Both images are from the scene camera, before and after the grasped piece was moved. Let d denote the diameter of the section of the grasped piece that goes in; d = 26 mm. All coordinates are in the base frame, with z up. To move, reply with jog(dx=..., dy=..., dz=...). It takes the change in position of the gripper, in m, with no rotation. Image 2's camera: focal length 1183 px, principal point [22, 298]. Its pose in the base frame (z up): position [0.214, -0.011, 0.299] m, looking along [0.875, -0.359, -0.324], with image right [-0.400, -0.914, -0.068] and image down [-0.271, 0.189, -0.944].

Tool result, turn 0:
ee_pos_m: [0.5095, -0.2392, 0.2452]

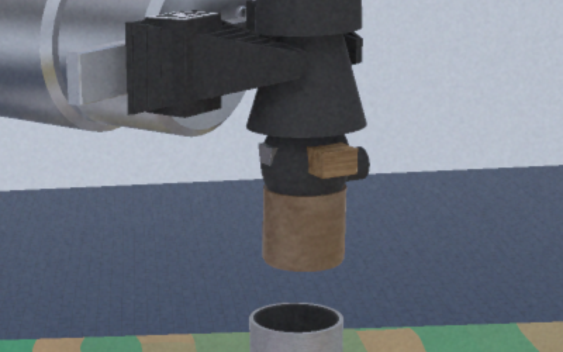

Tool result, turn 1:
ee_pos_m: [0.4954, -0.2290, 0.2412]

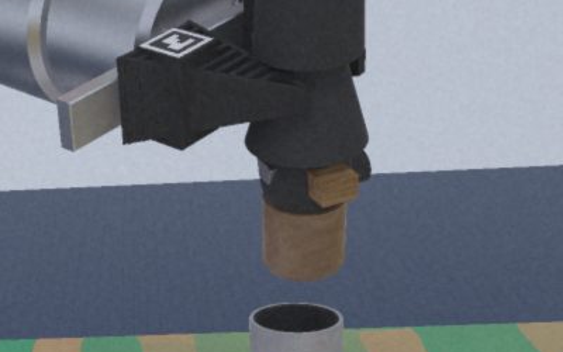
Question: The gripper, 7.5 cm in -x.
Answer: jog(dx=-0.0750, dy=0.0000, dz=0.0000)

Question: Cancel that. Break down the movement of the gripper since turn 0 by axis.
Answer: [-0.0141, 0.0102, -0.0040]
